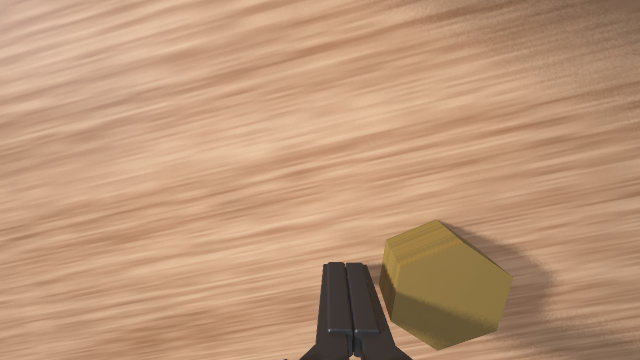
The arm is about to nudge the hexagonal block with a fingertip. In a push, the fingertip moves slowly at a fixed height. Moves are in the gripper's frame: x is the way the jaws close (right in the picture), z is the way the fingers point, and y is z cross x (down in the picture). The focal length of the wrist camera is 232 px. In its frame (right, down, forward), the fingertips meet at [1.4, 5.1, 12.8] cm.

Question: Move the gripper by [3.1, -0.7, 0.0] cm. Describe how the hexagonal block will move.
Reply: It slides, and turns clockwise by about 15° (seen from above).
